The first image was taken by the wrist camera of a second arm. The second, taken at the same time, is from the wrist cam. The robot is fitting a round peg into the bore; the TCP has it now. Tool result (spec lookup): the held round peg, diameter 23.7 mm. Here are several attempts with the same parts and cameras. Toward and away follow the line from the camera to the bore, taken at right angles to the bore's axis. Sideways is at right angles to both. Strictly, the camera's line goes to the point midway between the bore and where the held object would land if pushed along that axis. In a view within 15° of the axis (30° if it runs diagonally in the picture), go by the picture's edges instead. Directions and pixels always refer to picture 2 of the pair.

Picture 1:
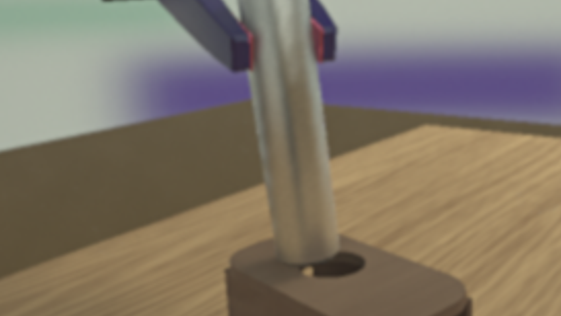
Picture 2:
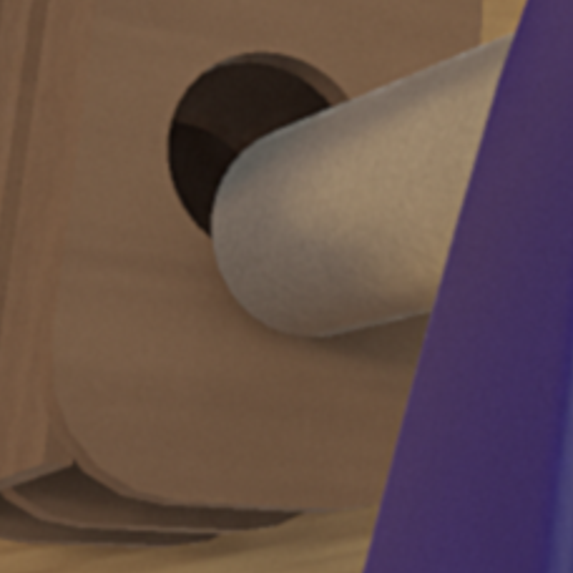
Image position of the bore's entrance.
(272, 154)

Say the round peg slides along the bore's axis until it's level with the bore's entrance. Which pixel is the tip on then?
(296, 236)

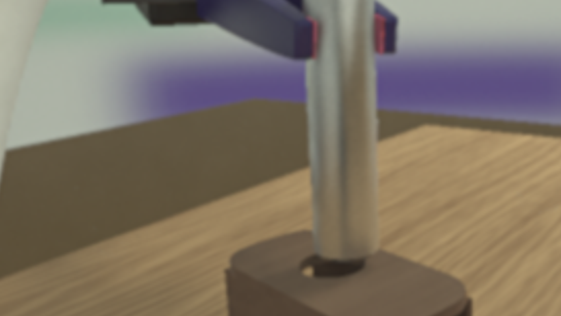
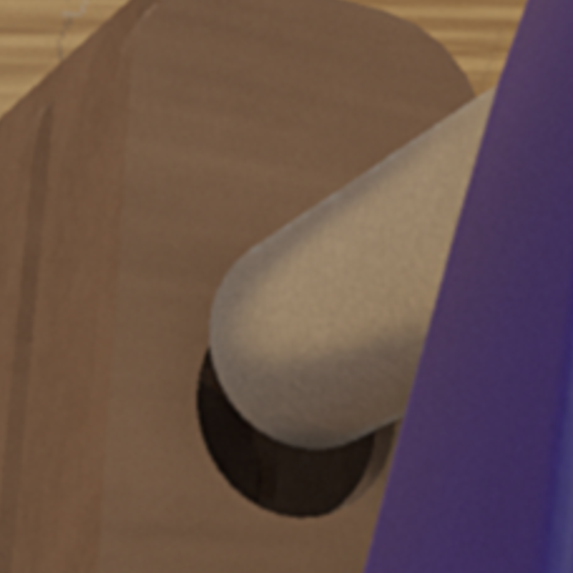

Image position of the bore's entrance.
(299, 404)

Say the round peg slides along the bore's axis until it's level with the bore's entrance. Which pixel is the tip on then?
(278, 357)

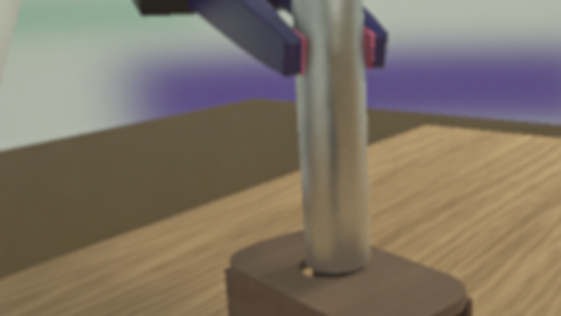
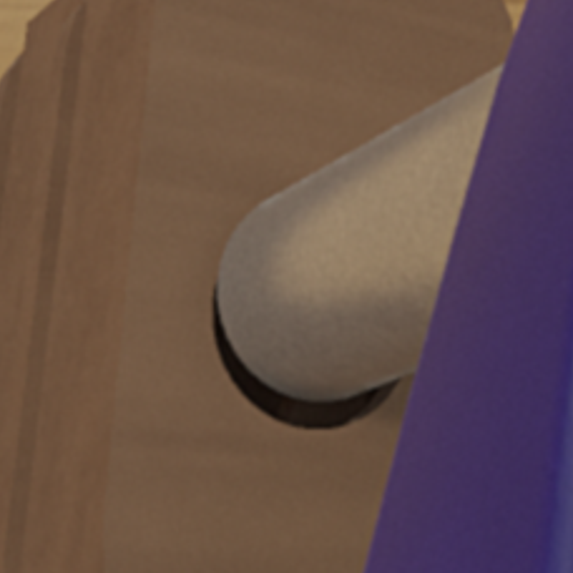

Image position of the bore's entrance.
(316, 317)

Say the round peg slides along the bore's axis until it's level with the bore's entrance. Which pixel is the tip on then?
(308, 297)

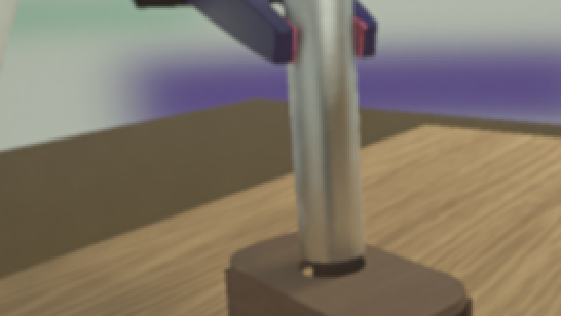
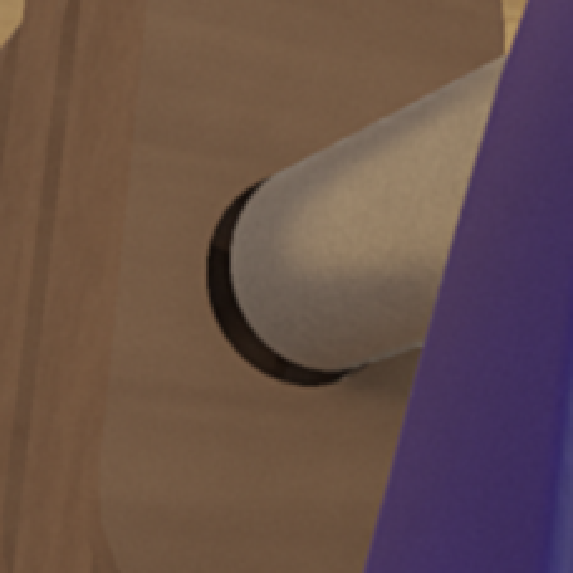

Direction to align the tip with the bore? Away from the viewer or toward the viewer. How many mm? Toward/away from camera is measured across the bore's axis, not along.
toward, 0.3 mm

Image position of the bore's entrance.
(307, 277)

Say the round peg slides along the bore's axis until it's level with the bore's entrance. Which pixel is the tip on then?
(308, 274)
